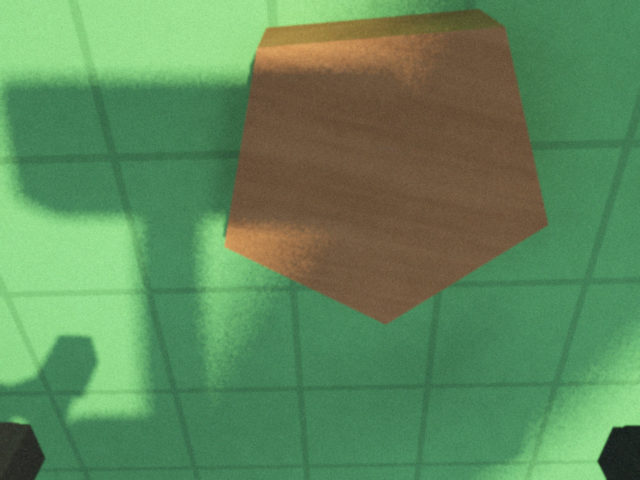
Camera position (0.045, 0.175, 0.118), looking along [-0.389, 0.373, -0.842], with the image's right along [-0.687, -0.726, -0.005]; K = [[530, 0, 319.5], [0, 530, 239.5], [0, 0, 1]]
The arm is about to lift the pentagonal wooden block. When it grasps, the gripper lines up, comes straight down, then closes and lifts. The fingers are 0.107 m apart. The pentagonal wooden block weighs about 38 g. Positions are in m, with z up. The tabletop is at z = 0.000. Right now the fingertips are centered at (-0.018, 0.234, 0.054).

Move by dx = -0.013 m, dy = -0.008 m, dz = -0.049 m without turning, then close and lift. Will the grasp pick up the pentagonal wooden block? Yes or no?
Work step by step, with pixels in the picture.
Open fingertips: (180, 295) and (574, 297)
Their height above the table: 0.005 m
Way in: clear.
The fingers overlap it by 0.013 m from their tips.
They meet a corner or a slope.
That's too steep for friction to hold.
Answer: No

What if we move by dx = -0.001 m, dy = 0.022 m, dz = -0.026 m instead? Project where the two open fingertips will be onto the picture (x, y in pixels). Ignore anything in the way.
(42, 389) and (473, 391)

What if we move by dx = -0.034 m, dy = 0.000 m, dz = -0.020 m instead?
(199, 436) and (634, 439)
